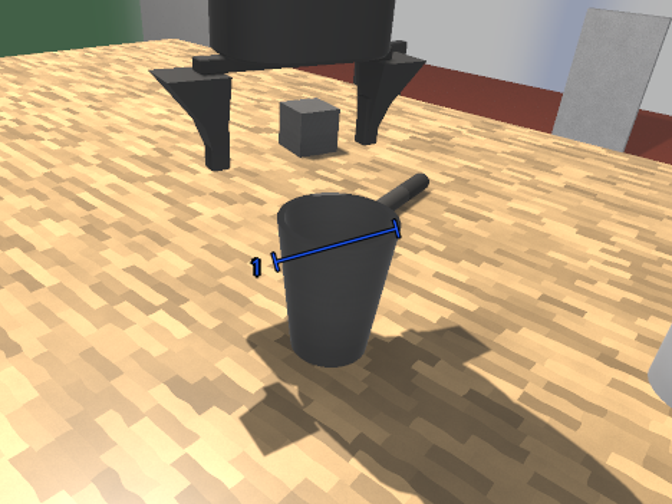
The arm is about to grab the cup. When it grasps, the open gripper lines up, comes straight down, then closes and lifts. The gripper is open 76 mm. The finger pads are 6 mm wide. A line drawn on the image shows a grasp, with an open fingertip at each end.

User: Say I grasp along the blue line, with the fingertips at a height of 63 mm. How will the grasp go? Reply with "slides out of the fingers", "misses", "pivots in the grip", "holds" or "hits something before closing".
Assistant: holds
